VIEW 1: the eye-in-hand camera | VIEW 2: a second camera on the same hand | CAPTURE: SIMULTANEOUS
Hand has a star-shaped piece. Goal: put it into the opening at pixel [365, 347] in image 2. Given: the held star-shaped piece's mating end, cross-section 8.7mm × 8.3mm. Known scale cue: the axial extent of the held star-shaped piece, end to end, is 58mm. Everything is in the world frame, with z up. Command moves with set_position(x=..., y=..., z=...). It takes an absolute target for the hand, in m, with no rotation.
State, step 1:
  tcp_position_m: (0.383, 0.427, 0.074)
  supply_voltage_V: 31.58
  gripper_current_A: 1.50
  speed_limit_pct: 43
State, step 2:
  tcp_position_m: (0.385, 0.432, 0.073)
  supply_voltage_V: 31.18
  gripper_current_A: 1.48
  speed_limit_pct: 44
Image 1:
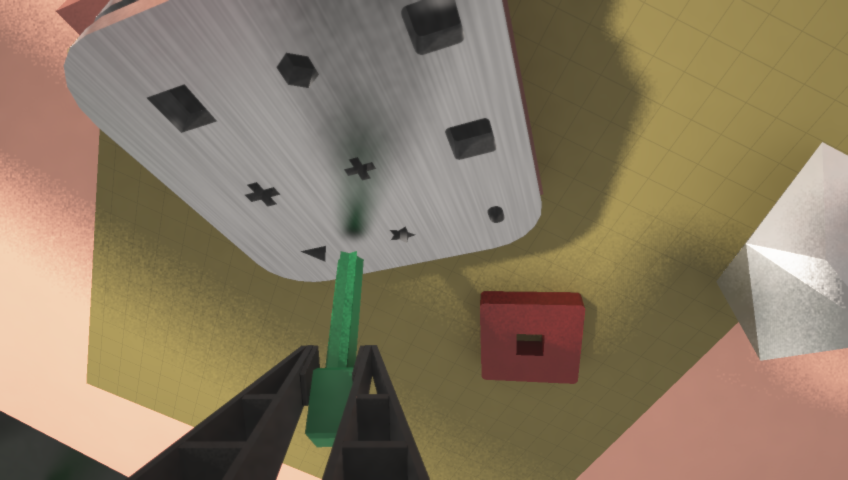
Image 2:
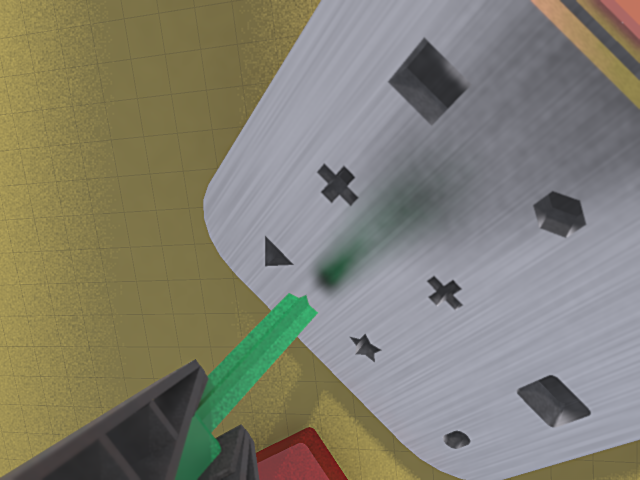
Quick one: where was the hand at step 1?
(0.383, 0.427, 0.074)
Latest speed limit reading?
44%
